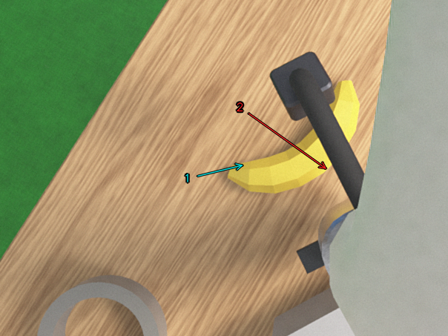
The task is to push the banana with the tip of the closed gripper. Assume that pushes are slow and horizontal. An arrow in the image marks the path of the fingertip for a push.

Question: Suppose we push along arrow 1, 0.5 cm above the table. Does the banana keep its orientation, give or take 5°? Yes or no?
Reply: Yes
